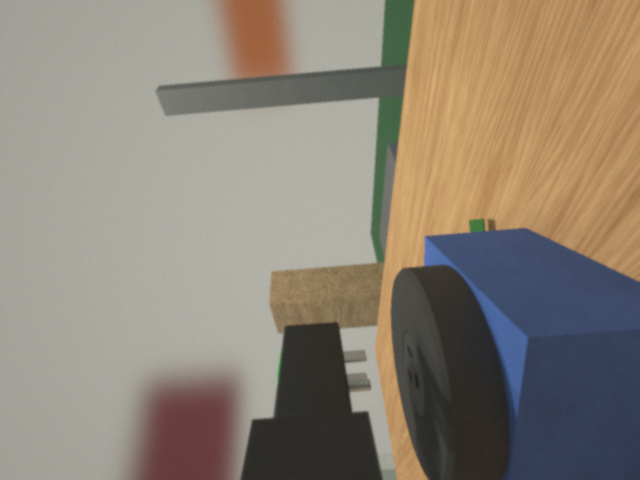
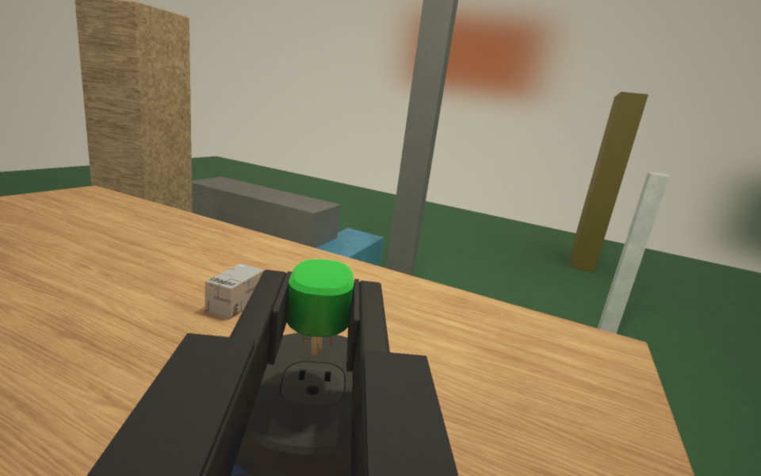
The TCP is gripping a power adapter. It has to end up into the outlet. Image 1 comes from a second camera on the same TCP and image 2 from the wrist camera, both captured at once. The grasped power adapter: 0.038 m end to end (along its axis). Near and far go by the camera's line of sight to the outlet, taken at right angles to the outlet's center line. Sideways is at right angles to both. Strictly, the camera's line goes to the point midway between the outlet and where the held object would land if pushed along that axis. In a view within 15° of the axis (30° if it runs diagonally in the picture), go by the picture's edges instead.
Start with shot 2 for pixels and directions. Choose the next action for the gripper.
It's lined up and straight, so push it straight in.
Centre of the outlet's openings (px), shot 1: (412, 372)
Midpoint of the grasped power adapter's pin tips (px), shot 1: (368, 374)
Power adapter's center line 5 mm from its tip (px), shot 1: (356, 375)
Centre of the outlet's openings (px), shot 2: (313, 382)
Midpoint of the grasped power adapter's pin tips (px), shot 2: (317, 346)
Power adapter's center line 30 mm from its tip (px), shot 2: (321, 288)
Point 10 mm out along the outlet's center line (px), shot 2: (315, 364)
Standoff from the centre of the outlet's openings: 19.6 mm
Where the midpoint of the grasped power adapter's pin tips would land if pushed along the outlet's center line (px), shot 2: (313, 381)
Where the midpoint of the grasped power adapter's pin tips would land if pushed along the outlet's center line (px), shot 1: (412, 371)
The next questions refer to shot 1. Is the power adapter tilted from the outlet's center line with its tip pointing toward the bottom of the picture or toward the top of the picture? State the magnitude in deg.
0°
